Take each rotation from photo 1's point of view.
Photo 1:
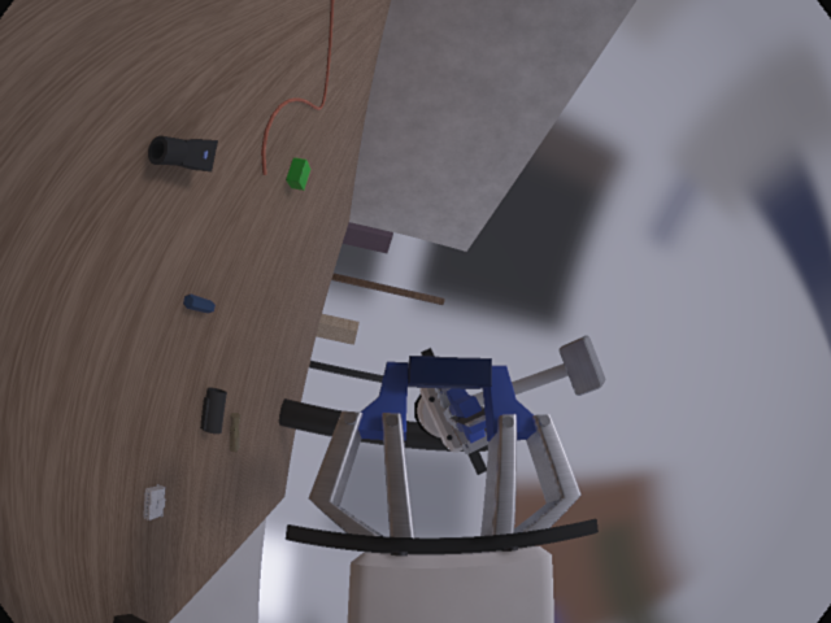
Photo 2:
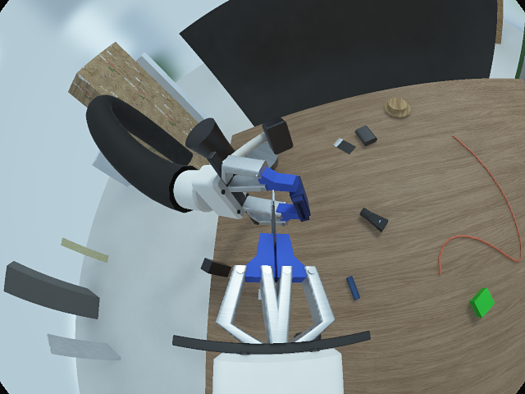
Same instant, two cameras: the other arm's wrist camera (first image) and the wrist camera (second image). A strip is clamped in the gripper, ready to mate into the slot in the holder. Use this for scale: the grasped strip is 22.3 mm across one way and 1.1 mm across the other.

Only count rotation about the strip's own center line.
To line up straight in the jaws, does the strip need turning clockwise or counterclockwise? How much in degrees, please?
3.0° counterclockwise
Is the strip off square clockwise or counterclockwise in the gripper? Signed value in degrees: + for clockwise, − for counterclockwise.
3.0
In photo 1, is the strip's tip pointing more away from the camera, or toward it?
Toward
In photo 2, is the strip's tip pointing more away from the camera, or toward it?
Away
